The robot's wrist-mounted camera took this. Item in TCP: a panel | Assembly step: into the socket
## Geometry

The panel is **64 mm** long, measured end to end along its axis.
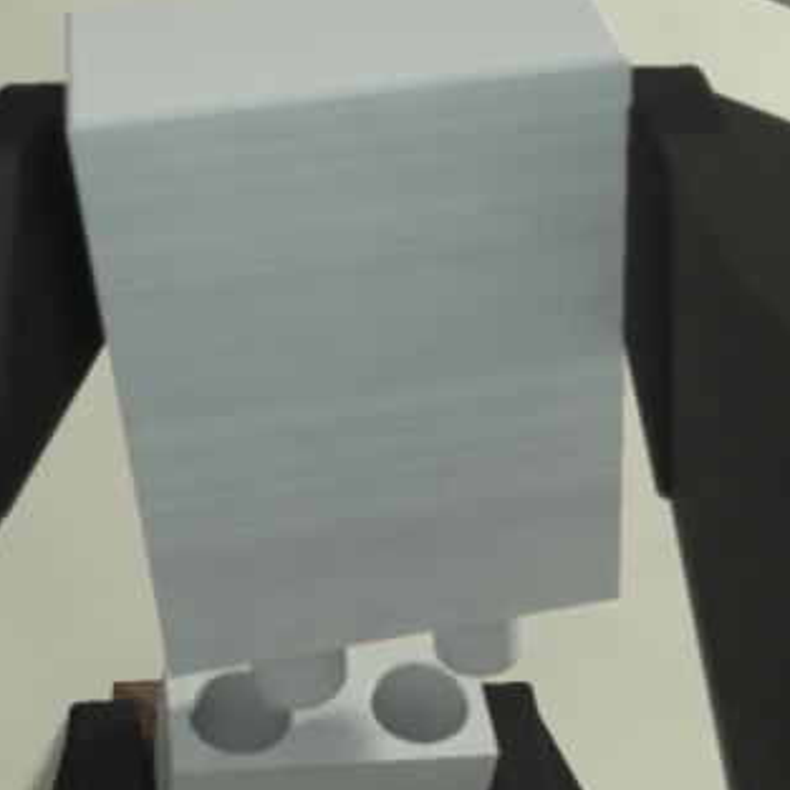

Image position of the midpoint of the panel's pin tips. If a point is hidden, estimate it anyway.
(391, 662)

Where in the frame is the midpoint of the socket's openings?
(330, 706)

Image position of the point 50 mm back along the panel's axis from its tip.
(353, 200)

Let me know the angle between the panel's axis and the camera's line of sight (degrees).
42°

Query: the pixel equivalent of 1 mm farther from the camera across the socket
8.7

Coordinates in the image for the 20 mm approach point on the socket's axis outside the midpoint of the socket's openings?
(362, 550)

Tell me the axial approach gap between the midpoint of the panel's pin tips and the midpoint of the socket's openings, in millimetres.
4.8 mm

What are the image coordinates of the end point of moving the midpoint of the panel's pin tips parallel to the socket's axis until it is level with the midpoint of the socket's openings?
(383, 697)

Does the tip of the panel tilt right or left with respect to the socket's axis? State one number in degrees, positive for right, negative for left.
12

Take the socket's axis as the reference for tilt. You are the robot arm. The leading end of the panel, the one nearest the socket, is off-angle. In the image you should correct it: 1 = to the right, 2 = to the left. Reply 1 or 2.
2

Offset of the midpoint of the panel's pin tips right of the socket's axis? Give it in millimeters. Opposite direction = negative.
4.5

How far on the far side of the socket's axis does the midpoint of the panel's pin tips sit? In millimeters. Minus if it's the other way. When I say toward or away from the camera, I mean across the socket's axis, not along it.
2.2

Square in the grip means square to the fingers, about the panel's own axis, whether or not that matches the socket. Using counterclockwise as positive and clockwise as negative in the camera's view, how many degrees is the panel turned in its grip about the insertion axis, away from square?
+11°

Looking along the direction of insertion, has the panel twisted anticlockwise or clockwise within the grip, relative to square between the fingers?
anticlockwise
